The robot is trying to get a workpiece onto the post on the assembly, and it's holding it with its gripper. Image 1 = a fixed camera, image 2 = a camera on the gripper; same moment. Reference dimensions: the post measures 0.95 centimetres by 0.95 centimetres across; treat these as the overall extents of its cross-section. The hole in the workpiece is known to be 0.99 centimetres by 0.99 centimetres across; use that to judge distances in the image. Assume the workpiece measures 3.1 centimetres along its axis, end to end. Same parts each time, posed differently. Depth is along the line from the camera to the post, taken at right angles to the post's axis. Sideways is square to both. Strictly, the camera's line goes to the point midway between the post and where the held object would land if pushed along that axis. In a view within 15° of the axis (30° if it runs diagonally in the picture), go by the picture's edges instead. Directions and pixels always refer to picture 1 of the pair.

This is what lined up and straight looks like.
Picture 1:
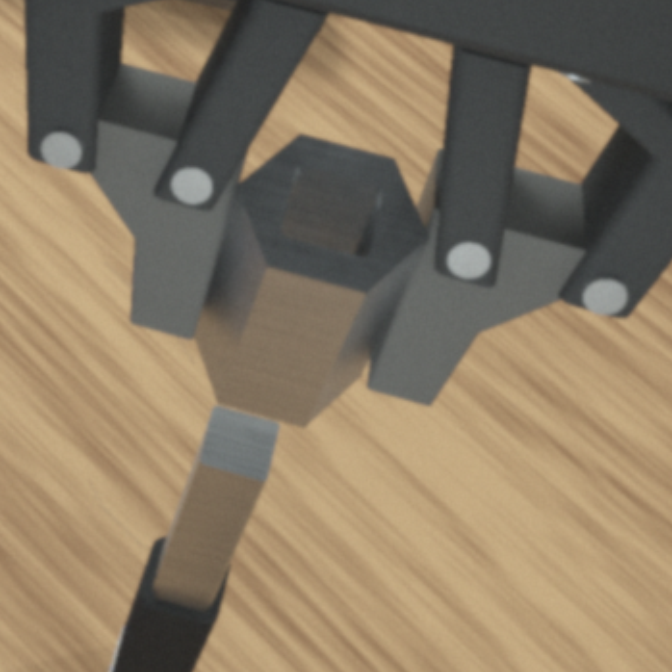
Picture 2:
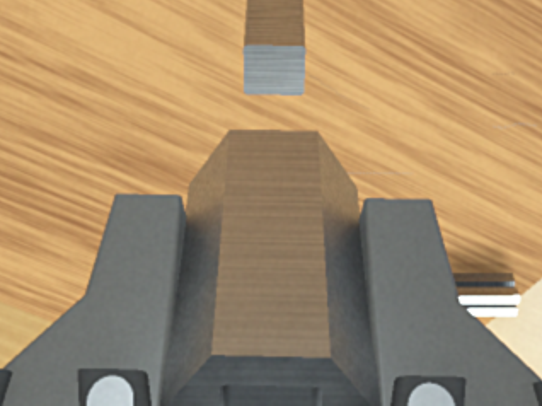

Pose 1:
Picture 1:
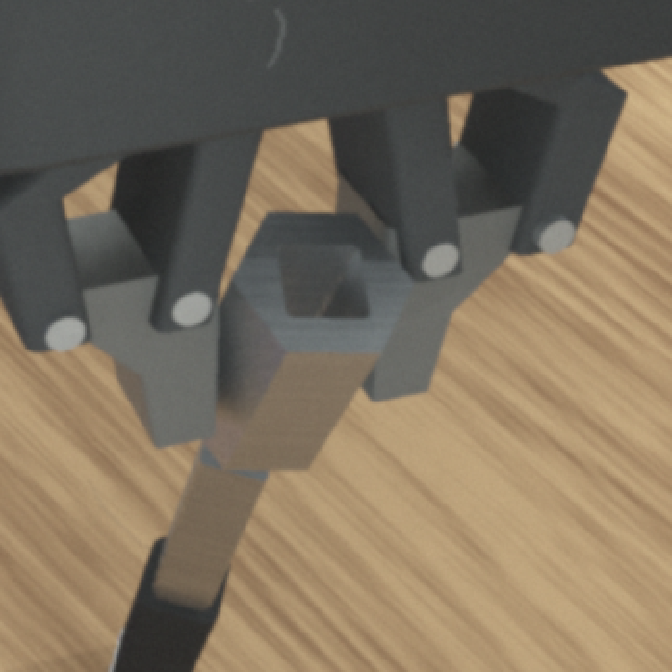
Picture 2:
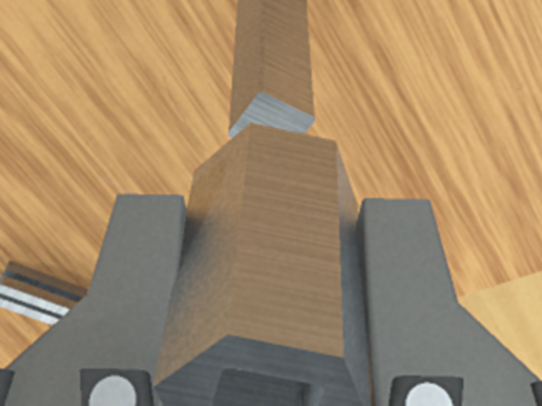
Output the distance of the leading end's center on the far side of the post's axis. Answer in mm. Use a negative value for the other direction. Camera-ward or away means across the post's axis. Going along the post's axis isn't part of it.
-1
